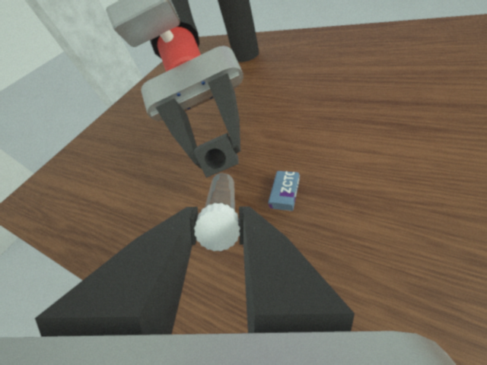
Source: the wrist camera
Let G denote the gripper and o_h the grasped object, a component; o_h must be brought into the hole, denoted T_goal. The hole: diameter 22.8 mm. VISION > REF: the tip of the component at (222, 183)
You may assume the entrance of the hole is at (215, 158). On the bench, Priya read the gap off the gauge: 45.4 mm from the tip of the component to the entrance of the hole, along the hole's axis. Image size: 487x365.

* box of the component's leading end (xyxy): [212, 173, 232, 193]
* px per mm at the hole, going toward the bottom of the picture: 0.9
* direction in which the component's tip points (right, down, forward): [-0.03, -0.28, 0.96]
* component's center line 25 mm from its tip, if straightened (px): (221, 192)
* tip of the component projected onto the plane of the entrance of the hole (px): (224, 171)

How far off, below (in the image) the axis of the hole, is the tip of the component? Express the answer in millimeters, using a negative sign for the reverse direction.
14

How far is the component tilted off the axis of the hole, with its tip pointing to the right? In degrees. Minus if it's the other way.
-0.6

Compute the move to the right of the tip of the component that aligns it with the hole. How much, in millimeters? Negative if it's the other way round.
-10
